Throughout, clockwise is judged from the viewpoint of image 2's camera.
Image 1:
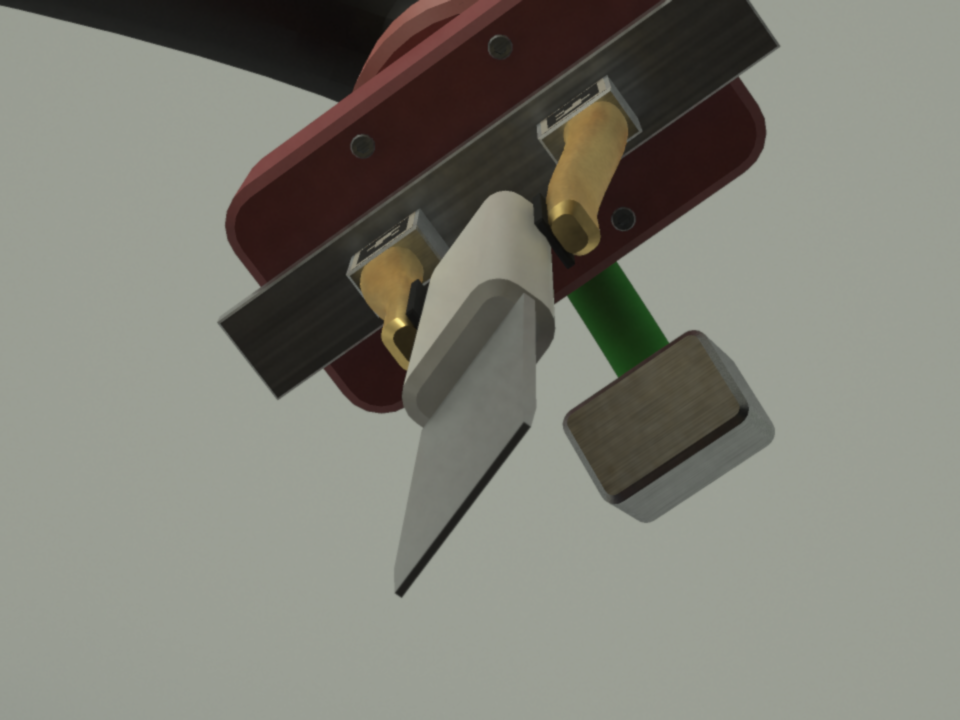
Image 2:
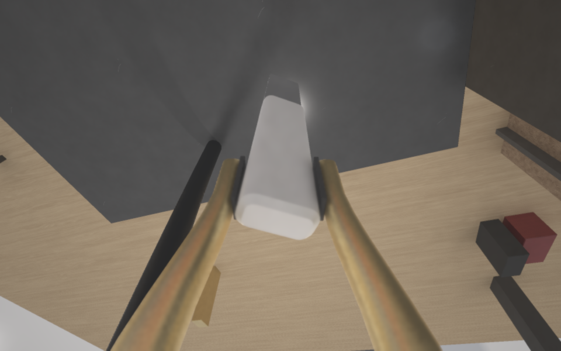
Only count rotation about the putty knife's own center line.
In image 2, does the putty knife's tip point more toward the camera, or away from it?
away
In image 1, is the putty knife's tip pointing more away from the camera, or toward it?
toward
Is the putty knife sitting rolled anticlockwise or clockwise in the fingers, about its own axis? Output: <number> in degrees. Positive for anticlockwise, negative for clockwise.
-18
